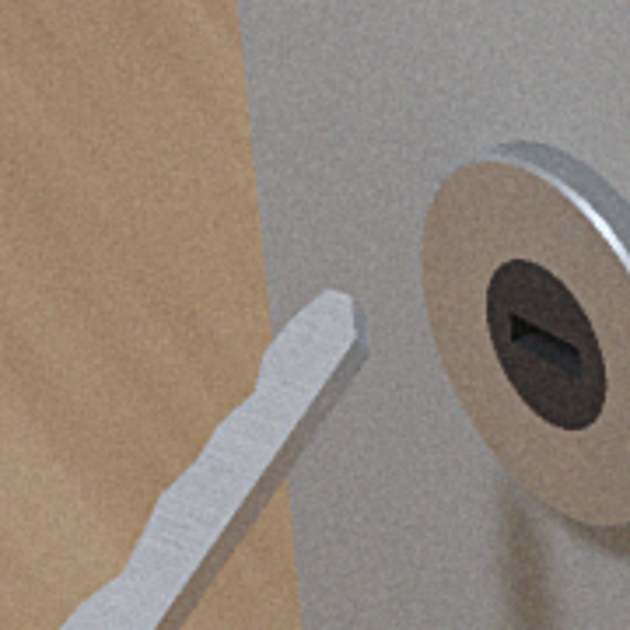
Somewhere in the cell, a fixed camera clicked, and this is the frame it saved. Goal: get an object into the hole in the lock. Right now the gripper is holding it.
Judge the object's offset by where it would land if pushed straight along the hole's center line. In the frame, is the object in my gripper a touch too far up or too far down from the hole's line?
up
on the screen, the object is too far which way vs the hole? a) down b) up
b
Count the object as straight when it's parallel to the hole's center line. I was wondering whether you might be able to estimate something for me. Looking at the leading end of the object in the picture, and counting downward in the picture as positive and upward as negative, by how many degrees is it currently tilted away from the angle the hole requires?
-30°
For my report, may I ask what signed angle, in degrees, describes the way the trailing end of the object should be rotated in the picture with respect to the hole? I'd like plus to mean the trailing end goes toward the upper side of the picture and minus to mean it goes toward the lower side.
+30°
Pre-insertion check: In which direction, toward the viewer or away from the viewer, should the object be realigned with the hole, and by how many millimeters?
Toward the viewer, 3 mm
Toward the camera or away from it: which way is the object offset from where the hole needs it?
Away
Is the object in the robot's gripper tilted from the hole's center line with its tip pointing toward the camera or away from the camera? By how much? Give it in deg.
toward, 10 degrees
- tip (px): [346, 301]
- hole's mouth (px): [545, 345]
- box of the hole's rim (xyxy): [510, 311, 582, 380]
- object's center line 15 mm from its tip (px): [230, 467]
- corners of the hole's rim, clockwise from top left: [510, 311], [579, 348], [582, 380], [512, 342]
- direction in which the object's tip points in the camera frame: [0.45, -0.81, 0.37]
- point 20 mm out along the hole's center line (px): [324, 443]
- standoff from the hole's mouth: 11 mm
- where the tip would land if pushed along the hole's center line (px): [472, 248]
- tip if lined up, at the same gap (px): [420, 401]
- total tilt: 31 degrees
